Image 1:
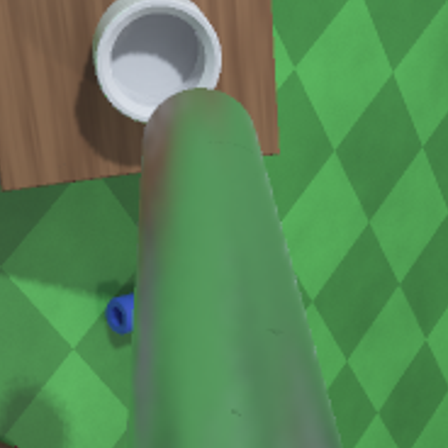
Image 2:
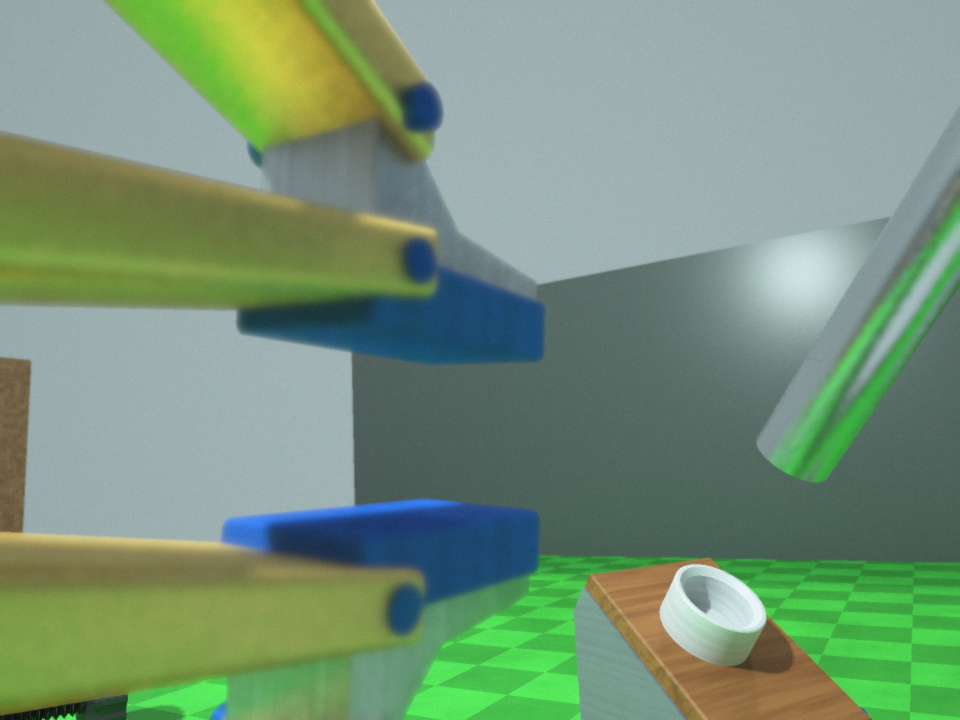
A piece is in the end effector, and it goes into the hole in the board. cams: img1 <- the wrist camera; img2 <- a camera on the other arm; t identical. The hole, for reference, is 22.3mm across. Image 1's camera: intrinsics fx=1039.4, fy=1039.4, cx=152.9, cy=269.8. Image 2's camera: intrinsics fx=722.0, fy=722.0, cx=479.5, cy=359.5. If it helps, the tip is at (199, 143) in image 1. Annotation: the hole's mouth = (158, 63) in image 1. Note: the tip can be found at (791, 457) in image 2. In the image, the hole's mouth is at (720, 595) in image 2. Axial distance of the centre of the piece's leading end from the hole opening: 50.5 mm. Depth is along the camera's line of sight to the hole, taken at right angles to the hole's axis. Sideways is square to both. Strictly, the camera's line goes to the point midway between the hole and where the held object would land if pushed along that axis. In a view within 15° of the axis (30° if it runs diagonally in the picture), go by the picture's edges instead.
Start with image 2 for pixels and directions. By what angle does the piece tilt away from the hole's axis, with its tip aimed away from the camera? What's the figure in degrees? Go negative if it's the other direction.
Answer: +4
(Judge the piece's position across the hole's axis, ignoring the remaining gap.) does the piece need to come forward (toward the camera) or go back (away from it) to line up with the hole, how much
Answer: forward, 3.5 mm
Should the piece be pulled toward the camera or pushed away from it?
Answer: pulled
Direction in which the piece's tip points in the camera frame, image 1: [0.01, -0.42, 0.91]
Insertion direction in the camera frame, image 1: [-0.11, -0.42, 0.90]
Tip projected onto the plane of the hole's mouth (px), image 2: (723, 590)
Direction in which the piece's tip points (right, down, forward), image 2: [-0.29, 0.83, 0.48]
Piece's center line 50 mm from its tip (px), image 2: (888, 307)
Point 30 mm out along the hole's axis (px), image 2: (760, 518)
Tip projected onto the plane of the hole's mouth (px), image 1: (167, 75)
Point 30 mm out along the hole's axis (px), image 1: (175, 99)
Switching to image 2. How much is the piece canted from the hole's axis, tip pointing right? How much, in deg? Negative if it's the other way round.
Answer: -5
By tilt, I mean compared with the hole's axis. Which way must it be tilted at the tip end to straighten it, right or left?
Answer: right
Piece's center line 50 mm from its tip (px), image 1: (210, 250)
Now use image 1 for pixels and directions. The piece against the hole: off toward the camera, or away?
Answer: away
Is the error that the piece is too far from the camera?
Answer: Yes
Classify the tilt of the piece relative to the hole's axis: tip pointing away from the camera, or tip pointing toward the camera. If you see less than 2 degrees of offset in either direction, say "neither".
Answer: Away
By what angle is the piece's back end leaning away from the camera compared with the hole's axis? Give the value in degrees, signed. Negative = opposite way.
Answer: -3
